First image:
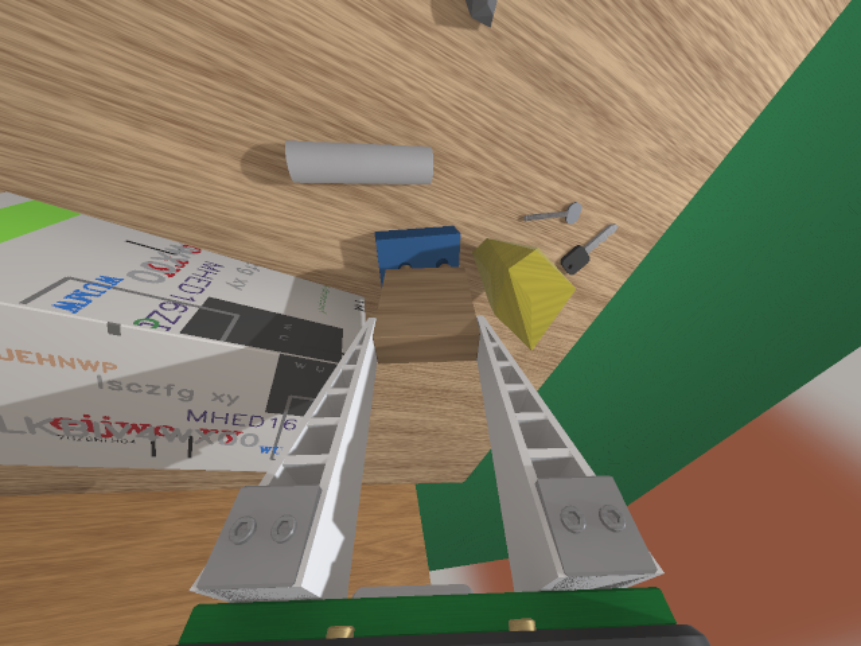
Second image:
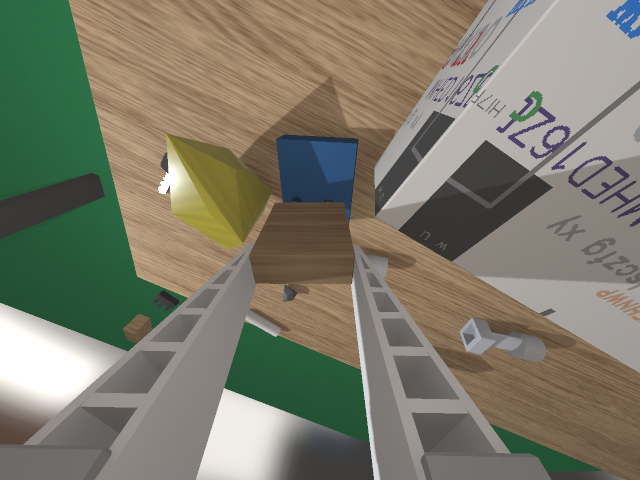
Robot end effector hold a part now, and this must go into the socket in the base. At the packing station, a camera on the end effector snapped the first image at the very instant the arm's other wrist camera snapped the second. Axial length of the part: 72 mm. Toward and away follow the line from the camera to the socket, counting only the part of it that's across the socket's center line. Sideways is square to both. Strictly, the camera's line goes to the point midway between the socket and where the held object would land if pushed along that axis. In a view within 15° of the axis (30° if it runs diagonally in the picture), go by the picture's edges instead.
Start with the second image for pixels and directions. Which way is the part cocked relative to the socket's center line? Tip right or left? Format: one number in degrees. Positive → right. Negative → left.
-8

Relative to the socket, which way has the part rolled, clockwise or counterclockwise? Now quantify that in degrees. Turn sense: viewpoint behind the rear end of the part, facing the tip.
counterclockwise, 1°

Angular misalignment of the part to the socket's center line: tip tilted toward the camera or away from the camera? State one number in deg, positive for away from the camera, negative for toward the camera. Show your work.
Tip at (310, 206)
50 mm back along its center line: (306, 244)
If it were straight, that would be at (289, 247)
The difference has a component of 9.3 px toward the camera
At about 1.39 px/mm, that's 9.3 / 1.39 = 6.7 mm
Its rear end leans asin(6.7 / 50) = 8° that way, so its tip points away from the camera
=> 8
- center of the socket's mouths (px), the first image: (423, 266)
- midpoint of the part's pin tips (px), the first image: (425, 269)
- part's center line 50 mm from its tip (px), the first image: (426, 319)
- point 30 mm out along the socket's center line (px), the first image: (433, 288)
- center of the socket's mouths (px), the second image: (312, 203)
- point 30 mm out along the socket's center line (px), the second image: (301, 223)
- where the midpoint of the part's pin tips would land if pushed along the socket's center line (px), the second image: (312, 203)
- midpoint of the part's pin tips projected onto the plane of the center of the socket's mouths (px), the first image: (424, 266)

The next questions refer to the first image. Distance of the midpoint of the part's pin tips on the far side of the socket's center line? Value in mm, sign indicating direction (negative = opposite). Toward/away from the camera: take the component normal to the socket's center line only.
-0.1

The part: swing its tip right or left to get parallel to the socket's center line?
left

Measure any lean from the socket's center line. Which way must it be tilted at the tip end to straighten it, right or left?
left
